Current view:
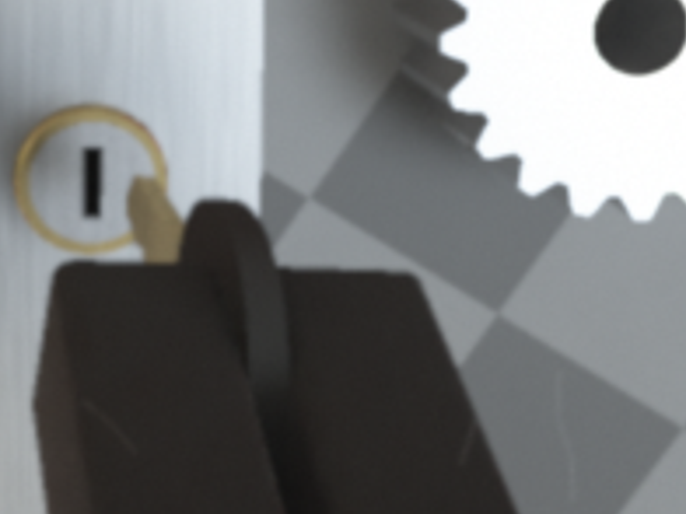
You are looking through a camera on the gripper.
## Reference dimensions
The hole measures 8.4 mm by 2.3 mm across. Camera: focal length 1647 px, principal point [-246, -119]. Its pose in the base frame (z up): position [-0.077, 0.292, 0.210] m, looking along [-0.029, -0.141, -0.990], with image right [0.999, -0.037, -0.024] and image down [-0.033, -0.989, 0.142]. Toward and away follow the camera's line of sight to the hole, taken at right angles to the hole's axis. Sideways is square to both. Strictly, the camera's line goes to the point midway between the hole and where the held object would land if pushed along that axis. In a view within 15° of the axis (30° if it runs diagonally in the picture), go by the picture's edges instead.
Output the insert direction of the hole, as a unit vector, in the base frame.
[0.00, 0.00, -1.00]

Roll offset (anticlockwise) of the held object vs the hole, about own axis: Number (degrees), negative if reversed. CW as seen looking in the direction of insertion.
-3.2

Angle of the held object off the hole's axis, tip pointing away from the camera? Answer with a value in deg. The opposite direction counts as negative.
0.0

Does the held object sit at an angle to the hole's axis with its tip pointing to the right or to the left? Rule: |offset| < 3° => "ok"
ok

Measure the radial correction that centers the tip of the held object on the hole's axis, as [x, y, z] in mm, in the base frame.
[-3.2, -0.4, 0.0]

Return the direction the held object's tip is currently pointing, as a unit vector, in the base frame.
[0.00, 0.00, -1.00]

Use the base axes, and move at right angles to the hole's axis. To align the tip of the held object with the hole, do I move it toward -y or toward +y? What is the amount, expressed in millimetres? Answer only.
-y, 0.4 mm

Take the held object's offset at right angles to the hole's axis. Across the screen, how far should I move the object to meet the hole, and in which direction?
3.0 mm to the left

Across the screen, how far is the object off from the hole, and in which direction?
3.0 mm to the right
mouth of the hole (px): [92, 182]
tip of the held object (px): [135, 203]
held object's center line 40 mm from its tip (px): [234, 363]
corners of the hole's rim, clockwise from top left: [82, 147], [102, 146], [102, 218], [82, 218]
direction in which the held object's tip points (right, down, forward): [0.02, -0.14, 0.99]
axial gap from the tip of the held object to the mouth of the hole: 8.3 mm
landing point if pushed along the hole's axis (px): [120, 178]
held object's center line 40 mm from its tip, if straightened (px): [234, 363]
